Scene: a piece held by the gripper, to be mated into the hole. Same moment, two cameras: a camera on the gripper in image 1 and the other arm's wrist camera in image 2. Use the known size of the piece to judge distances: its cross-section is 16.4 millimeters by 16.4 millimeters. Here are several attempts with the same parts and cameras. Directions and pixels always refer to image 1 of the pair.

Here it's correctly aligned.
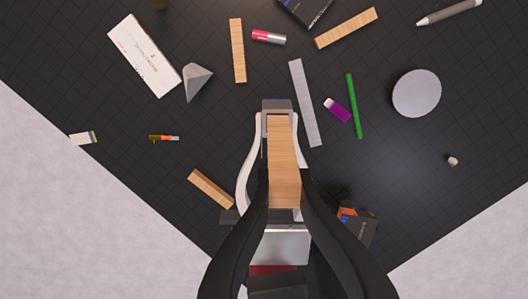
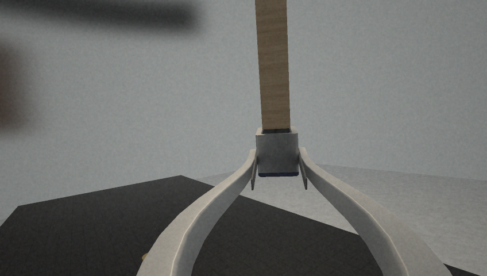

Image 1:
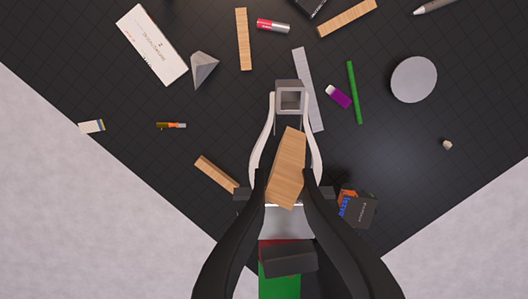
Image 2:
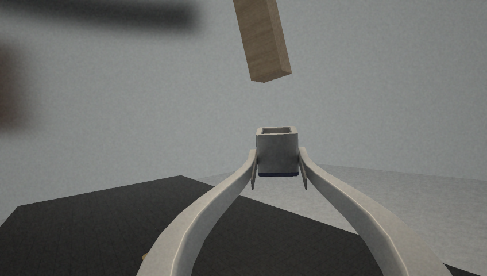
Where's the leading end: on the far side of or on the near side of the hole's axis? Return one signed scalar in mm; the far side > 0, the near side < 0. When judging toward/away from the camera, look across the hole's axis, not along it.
19
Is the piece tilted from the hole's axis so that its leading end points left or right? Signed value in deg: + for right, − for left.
7
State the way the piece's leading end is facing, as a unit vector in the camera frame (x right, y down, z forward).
[0.15, -0.33, 0.93]
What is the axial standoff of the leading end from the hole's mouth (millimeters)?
32 mm

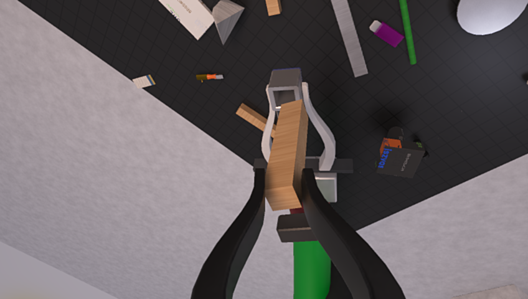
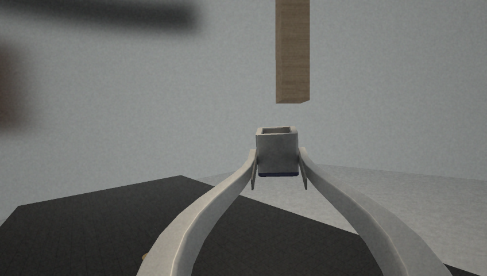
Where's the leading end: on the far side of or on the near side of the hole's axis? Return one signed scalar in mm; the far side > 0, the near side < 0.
-4
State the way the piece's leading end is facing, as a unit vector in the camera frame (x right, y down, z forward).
[0.16, -0.61, 0.78]
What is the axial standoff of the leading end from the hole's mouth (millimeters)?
17 mm

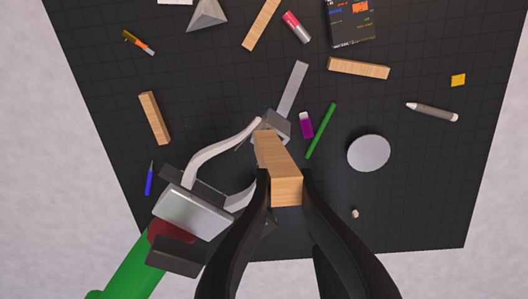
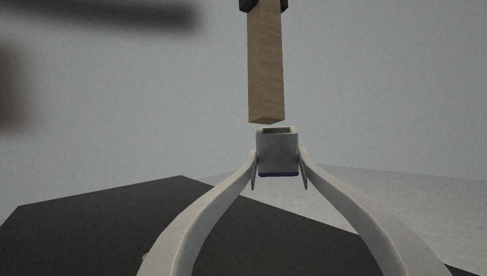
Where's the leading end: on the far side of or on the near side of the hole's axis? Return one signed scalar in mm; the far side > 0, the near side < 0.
-4
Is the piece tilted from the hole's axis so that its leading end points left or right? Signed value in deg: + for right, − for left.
-11
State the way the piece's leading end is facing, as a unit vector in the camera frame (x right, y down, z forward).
[-0.13, -0.33, 0.94]
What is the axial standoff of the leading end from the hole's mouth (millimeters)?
6 mm
